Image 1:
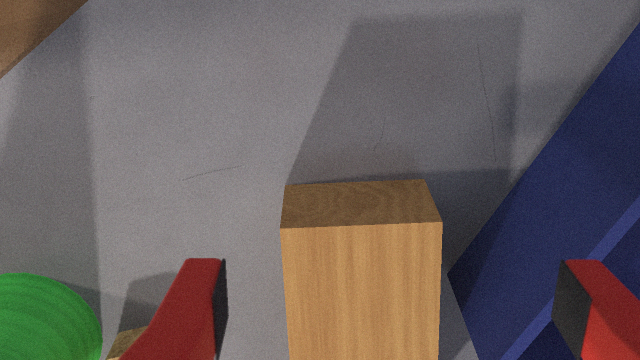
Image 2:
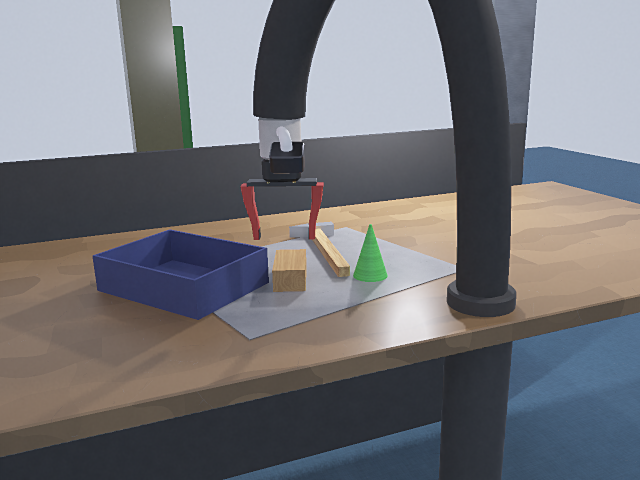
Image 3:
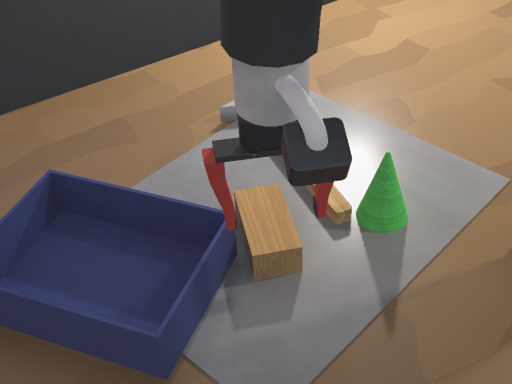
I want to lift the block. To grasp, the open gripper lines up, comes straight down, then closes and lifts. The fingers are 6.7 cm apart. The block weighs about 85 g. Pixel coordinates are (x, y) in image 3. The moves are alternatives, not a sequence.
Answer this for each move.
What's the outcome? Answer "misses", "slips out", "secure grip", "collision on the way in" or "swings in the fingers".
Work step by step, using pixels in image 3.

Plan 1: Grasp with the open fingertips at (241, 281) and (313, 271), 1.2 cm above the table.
Way in: clear.
Between the pads: nothing. They close 0.3 cm to the side of it.
Answer: misses

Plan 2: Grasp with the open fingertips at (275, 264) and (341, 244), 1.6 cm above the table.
Way in: a finger hits the block at (272, 247).
Answer: collision on the way in
